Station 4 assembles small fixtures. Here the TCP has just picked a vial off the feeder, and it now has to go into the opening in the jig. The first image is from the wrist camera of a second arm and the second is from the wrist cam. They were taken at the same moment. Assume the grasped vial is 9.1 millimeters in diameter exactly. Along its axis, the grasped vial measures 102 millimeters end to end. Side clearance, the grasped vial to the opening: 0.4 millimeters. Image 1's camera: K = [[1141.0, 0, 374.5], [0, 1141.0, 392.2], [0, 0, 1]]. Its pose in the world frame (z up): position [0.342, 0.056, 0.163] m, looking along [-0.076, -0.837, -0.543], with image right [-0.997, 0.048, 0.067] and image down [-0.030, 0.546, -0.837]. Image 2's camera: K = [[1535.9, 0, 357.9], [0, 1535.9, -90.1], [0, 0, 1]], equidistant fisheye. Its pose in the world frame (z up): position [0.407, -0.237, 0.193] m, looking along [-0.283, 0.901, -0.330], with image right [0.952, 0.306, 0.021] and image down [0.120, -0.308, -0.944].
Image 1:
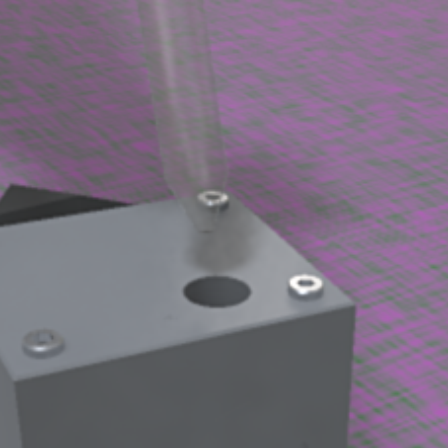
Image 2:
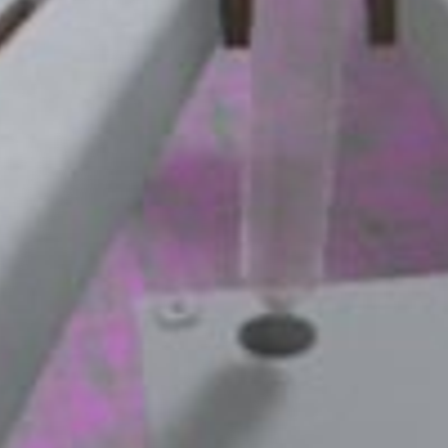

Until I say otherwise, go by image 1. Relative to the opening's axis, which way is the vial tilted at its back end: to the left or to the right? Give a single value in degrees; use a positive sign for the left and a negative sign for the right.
8
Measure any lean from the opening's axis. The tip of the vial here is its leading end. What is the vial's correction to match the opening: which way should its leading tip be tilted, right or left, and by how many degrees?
Left, 8 degrees
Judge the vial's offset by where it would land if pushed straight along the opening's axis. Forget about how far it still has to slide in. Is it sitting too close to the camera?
No
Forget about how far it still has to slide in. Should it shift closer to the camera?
Yes
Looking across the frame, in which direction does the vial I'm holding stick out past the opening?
To the left.
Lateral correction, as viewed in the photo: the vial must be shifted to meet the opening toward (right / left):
Right
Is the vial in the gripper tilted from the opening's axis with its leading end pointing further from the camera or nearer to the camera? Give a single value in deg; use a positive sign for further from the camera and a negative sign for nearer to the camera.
-19
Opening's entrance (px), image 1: [217, 291]
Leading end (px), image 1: [205, 232]
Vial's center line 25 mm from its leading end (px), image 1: [178, 53]
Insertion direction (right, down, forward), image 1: [-0.07, 0.84, 0.54]
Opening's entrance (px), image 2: [276, 335]
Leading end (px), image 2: [278, 309]
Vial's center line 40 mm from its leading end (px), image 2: [294, 74]
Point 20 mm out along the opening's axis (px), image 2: [276, 195]
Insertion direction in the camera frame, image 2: [-0.02, 0.94, 0.33]
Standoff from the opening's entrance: 7.3 mm
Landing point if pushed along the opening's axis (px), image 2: [278, 358]
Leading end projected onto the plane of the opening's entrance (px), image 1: [206, 276]
